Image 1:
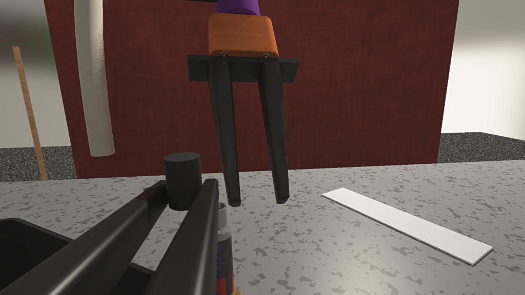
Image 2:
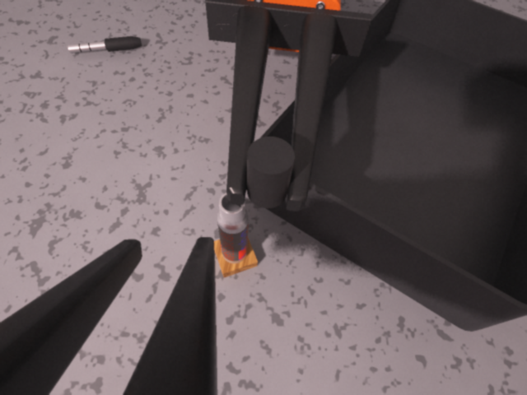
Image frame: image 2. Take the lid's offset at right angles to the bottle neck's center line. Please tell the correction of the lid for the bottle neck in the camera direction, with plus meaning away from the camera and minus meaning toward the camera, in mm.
-3.4 mm
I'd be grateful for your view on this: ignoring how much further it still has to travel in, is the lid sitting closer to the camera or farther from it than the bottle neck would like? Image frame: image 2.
farther
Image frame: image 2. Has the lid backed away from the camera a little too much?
Yes
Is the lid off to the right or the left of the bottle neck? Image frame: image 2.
It's off to the right.
